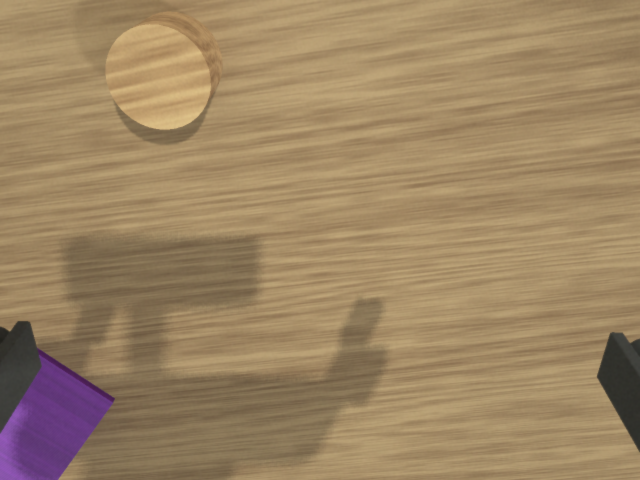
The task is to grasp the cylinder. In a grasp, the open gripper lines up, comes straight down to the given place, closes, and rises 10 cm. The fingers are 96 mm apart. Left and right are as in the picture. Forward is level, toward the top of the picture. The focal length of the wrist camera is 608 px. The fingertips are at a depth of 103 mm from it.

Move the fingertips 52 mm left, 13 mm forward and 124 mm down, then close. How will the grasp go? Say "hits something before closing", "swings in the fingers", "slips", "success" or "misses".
success

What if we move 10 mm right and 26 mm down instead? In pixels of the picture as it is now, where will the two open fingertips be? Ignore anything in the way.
(138, 263) and (600, 272)

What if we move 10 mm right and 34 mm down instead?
(149, 247) and (587, 255)
